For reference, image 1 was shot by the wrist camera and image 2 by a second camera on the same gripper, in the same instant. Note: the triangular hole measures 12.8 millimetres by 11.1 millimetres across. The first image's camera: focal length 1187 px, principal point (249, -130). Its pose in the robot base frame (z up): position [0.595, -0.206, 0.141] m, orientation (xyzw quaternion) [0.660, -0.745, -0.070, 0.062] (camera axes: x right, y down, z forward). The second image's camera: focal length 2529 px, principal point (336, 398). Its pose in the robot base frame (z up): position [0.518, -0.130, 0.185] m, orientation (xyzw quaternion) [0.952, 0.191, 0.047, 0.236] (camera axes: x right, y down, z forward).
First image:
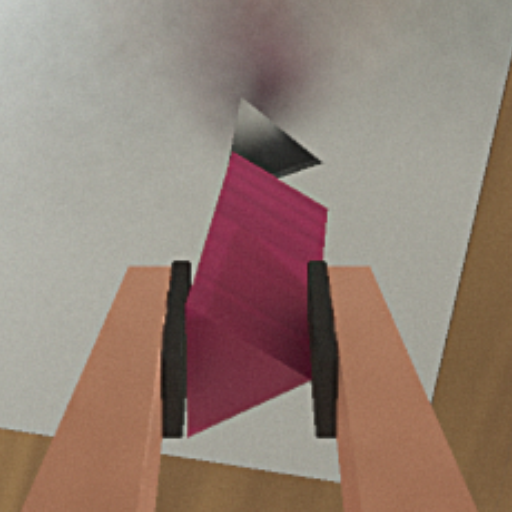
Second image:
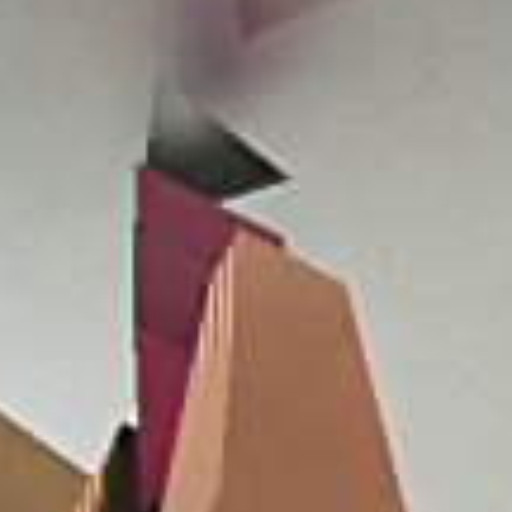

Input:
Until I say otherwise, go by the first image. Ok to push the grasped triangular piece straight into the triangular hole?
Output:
No. Tilt the grasped triangular piece's rear end 6° to the right, pivoting on its tip. Turn it 10° clockwise, as seen from its rear end. Then push it straight in.
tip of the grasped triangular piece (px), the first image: (264, 205)
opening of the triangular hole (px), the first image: (262, 152)
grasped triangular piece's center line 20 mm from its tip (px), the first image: (243, 304)
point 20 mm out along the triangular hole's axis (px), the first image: (264, 236)
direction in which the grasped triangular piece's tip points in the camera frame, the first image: [0.11, -0.17, 0.98]
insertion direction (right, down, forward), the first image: [0.00, -0.19, 0.98]
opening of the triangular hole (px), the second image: (194, 163)
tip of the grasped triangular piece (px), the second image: (186, 240)
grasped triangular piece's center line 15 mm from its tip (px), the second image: (190, 318)
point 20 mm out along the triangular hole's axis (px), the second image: (179, 277)
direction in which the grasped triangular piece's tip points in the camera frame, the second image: [-0.07, -0.39, 0.92]
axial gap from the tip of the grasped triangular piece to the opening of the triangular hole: 14 mm
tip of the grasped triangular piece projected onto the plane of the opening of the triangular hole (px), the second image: (196, 164)
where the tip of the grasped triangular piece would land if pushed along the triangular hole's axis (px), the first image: (262, 151)
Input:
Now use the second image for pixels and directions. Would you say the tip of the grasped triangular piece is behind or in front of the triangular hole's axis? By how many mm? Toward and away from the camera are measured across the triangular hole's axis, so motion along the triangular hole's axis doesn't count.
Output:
0 mm
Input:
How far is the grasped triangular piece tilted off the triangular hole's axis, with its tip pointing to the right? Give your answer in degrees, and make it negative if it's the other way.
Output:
-3
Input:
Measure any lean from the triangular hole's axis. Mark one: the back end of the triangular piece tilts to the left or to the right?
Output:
right
